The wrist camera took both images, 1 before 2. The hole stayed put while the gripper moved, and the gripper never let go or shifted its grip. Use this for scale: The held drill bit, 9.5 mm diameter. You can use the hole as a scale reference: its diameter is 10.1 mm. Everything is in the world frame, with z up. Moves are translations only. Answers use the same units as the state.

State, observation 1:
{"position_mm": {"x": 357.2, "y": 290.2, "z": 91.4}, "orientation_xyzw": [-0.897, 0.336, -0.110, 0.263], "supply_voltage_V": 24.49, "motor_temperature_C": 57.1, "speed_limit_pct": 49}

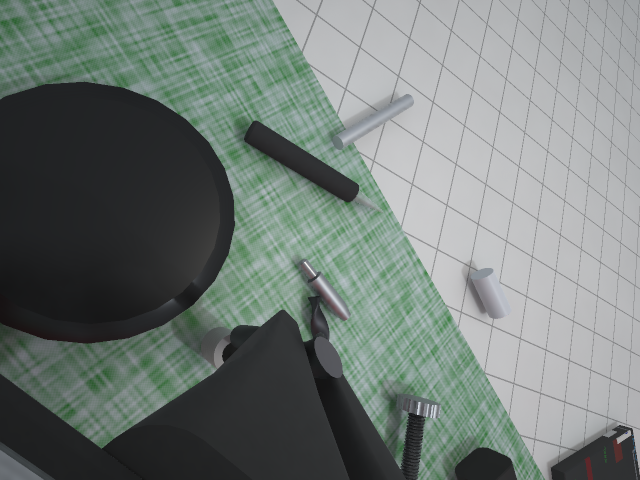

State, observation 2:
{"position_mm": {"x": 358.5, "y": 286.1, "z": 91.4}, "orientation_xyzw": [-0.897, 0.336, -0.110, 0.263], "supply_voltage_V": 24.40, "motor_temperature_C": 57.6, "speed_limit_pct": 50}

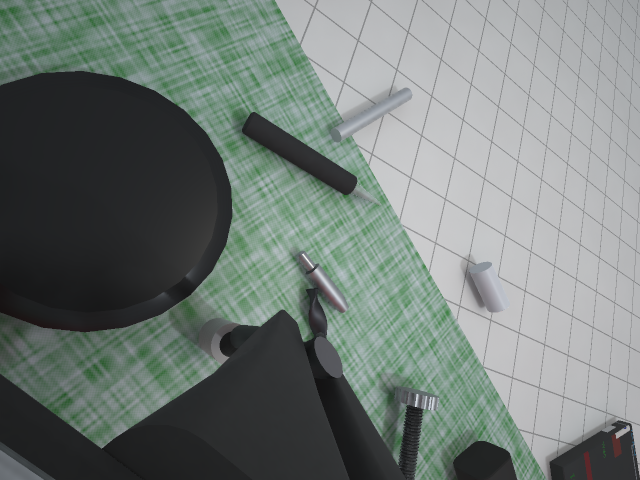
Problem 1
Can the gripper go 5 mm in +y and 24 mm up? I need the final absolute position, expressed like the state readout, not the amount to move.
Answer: {"x": 358.5, "y": 291.1, "z": 115.4}
